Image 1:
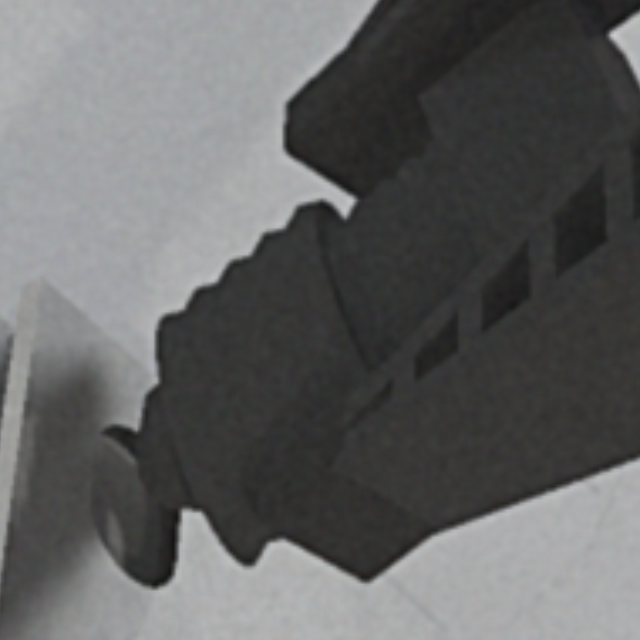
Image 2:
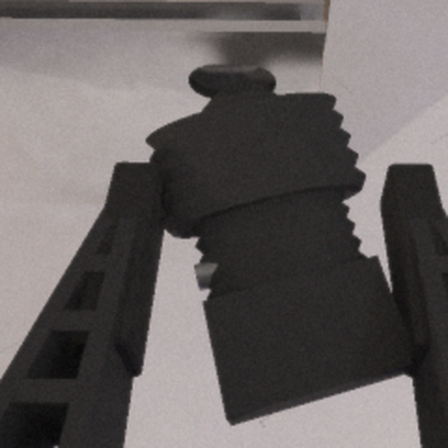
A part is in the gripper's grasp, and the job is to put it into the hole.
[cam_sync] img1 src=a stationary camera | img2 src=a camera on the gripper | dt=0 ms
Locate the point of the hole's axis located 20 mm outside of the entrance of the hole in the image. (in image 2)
(228,158)
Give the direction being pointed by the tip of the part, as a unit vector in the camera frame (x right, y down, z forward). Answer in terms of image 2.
[-0.26, -0.83, 0.49]
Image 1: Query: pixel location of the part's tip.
(153,477)
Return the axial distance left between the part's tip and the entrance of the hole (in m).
0.004
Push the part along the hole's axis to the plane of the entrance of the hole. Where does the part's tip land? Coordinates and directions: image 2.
(236,78)
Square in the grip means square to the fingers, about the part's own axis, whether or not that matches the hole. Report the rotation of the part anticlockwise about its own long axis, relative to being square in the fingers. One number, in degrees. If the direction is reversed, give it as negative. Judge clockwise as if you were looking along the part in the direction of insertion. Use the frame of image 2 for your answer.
0
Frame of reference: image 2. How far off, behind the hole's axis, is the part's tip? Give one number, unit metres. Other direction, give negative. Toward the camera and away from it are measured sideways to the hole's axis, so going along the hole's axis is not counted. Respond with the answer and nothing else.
-0.002
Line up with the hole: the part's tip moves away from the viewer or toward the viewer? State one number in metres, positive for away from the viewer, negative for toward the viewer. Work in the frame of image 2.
+0.002
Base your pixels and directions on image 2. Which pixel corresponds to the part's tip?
(235,92)
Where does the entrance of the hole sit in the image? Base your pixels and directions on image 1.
(136,505)
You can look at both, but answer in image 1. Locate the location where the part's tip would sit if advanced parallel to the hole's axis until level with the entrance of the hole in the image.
(127,491)
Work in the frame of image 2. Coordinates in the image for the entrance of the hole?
(232,82)
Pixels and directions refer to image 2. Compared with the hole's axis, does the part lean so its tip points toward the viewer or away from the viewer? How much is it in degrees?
3° away
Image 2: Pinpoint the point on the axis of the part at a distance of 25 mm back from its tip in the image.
(262,186)
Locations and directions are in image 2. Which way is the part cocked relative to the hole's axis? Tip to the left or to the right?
left
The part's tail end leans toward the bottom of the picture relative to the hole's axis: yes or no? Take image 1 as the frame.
no
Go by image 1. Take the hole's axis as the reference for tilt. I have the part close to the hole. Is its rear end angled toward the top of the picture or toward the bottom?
Top
